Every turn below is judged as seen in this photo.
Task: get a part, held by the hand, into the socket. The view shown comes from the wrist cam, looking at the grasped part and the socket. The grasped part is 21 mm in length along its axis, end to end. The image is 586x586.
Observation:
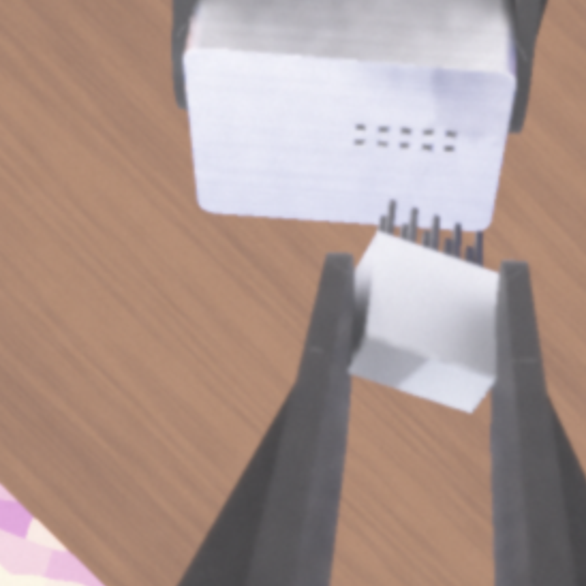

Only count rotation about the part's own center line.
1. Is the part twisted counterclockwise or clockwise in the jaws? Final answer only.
Clockwise

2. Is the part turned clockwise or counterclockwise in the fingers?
Clockwise
